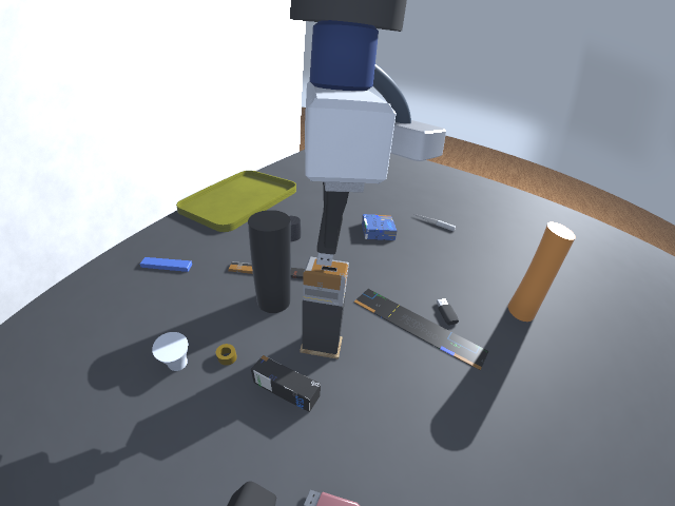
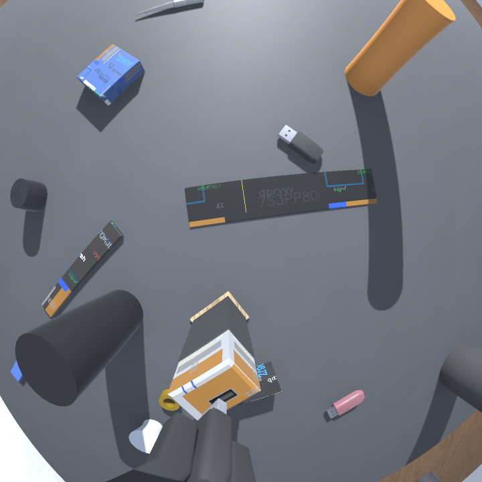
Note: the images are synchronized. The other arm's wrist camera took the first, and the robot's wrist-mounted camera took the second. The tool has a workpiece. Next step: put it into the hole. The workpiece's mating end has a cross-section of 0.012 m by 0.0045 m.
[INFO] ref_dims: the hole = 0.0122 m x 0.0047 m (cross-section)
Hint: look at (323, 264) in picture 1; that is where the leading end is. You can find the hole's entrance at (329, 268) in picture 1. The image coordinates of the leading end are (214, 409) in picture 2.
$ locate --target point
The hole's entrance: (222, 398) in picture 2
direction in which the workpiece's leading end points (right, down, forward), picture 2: [-0.01, 0.17, 0.99]
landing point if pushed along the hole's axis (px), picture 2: (214, 403)
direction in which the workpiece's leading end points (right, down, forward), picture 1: [-0.18, 0.88, 0.44]
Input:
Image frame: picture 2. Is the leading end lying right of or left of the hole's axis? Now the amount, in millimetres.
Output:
3.5 mm left
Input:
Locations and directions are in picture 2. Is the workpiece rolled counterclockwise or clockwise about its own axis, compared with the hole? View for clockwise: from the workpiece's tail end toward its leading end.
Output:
counterclockwise
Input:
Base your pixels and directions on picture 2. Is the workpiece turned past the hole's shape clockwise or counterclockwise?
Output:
counterclockwise
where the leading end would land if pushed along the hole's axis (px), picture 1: (323, 268)
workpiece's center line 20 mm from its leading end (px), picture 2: (210, 435)
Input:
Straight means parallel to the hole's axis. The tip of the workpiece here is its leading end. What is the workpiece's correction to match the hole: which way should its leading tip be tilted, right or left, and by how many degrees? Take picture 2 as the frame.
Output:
Left, 2 degrees
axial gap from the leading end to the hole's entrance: 4.2 mm
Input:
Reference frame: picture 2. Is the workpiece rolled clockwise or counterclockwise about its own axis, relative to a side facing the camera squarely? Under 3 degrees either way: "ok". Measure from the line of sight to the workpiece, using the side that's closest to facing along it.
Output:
clockwise
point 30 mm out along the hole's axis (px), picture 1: (331, 238)
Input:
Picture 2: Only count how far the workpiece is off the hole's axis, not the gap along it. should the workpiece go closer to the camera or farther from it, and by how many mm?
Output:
closer to the camera, 3.3 mm
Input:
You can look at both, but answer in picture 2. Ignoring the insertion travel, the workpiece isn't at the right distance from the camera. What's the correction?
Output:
Bring it closer to the camera.
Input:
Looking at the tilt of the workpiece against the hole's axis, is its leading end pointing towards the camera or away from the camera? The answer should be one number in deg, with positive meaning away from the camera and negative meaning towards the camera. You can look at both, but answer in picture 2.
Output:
+10
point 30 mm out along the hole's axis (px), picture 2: (222, 448)
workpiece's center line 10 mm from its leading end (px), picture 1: (325, 253)
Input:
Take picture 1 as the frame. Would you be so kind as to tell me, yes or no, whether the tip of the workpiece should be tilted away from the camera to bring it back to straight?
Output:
Yes
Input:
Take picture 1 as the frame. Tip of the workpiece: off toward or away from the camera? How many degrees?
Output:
Toward, 9°
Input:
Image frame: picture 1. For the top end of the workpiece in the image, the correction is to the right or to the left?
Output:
left
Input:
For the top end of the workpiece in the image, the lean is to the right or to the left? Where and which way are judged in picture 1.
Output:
right
